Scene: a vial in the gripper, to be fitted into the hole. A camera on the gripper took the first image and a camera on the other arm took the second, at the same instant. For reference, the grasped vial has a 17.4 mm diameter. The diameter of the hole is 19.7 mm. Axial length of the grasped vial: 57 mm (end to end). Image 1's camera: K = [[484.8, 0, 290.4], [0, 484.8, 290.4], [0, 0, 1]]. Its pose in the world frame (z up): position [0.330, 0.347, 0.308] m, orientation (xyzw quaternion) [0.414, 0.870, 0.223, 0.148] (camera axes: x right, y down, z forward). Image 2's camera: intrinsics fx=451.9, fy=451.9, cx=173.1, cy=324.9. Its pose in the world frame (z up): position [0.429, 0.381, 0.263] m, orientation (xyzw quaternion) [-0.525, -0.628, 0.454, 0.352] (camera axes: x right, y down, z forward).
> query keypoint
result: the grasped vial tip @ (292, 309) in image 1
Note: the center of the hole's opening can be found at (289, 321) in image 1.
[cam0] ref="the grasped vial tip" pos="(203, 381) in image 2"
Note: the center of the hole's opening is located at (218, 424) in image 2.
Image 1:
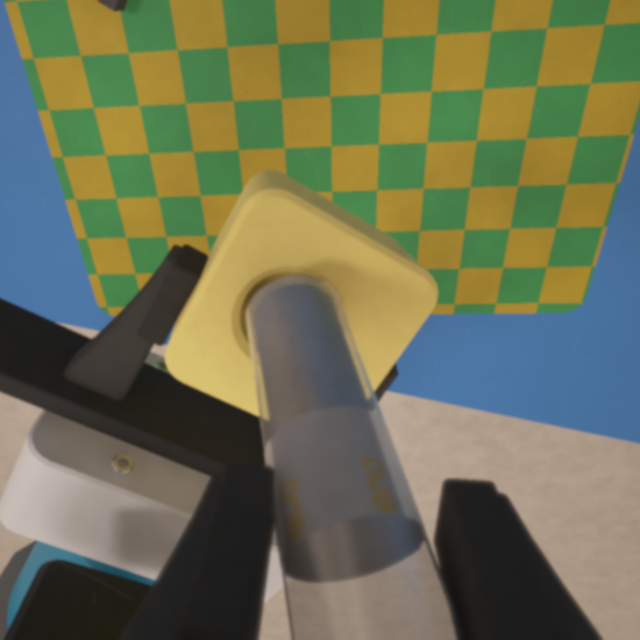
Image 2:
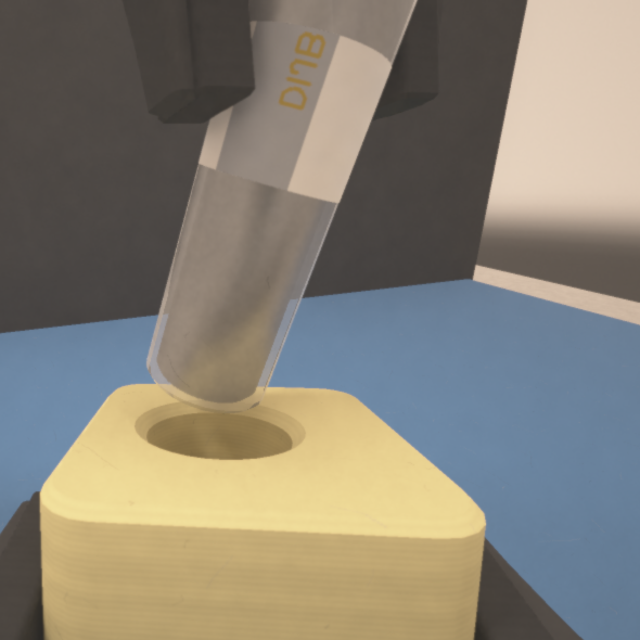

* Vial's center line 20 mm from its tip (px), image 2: (246, 248)
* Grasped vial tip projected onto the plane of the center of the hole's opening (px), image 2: (202, 414)
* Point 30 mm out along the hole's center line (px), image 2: (224, 198)
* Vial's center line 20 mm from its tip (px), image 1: (314, 396)
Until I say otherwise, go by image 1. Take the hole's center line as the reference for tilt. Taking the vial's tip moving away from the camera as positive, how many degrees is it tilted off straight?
-20°
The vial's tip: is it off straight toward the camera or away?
Toward, by 20°.
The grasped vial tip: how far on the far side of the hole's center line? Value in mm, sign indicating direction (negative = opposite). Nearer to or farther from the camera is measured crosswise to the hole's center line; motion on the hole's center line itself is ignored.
-5
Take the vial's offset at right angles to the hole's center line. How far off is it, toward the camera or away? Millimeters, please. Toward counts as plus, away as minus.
+5 mm
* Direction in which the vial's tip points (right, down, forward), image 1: [-0.17, -0.64, 0.75]
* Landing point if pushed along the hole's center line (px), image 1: (290, 299)
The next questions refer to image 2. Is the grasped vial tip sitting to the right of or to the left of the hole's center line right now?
Left
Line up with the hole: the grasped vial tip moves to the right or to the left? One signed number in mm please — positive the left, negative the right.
-2
